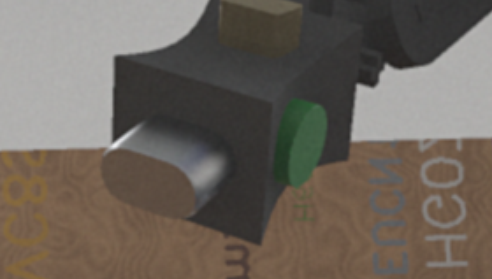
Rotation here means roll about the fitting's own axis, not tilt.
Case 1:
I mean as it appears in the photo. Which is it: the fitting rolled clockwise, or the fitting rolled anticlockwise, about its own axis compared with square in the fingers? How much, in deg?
Clockwise, 25°
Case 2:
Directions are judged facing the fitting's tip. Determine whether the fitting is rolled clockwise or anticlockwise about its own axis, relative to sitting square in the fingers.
Clockwise
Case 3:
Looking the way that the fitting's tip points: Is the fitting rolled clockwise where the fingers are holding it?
No
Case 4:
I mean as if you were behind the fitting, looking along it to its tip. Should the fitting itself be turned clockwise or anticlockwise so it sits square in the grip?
Clockwise
